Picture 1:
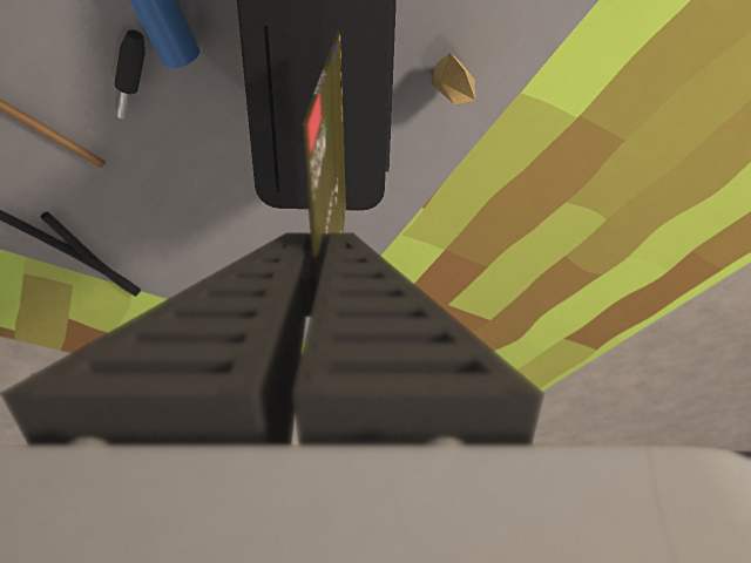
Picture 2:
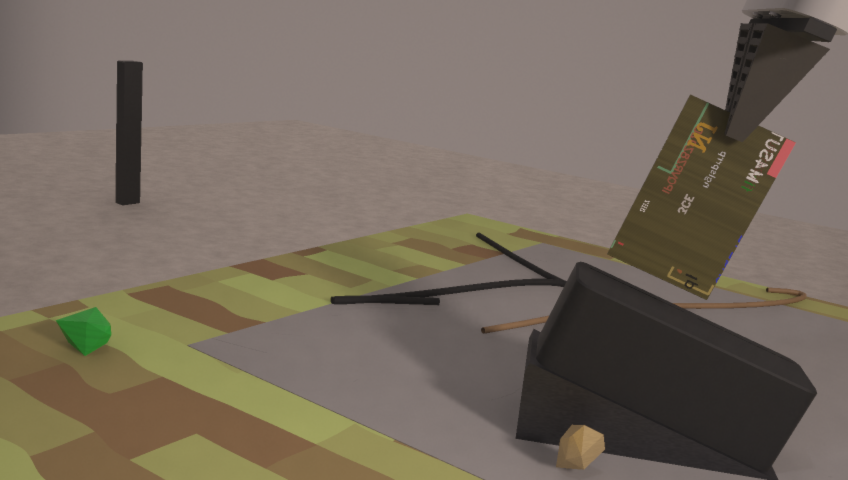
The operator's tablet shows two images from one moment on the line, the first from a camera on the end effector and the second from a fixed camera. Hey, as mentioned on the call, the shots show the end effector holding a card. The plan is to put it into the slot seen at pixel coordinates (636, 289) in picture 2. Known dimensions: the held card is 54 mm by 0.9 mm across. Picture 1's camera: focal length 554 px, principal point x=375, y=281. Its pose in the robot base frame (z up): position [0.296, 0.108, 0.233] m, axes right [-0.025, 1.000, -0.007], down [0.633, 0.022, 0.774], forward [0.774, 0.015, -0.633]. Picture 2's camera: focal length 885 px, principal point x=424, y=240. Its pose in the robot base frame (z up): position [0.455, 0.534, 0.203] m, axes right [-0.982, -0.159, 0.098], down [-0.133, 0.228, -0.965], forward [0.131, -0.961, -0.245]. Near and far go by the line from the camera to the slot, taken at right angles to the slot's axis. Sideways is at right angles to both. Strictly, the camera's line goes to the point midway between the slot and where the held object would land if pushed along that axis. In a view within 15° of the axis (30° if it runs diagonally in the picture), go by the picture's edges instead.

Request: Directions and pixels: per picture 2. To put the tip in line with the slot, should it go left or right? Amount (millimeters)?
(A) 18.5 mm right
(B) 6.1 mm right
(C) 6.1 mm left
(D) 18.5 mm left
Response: C

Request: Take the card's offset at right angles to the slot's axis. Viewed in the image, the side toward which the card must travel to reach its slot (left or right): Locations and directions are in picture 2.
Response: Left

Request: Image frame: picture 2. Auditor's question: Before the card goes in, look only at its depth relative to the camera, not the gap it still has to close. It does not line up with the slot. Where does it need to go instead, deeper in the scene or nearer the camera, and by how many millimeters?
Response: Deeper in the scene, 23.0 mm

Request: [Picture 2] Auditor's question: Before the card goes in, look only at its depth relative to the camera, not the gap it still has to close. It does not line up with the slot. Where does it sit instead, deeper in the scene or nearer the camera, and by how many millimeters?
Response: Nearer the camera, 23.0 mm

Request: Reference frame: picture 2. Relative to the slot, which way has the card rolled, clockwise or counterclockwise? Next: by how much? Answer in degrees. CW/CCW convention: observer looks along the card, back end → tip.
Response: 2° counterclockwise

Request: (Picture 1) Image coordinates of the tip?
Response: x=342, y=127

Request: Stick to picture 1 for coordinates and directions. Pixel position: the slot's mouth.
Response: x=272, y=115

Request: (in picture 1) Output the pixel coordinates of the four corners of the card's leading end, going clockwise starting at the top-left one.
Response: x=337, y=37, x=340, y=37, x=345, y=204, x=343, y=204

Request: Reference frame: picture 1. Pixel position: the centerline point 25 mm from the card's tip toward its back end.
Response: x=337, y=156

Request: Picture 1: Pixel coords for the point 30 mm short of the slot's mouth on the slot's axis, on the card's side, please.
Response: x=255, y=146

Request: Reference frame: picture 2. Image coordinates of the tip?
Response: x=656, y=277

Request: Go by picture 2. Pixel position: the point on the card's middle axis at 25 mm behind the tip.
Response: x=680, y=232

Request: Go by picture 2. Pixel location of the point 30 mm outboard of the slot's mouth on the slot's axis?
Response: x=662, y=239

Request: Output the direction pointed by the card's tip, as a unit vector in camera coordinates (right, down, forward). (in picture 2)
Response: [-0.40, 0.88, 0.27]

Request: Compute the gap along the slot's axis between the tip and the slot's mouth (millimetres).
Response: 15.6

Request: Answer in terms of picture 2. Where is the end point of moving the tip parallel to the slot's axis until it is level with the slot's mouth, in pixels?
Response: x=642, y=304

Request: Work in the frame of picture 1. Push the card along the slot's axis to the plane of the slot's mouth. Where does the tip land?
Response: x=344, y=113
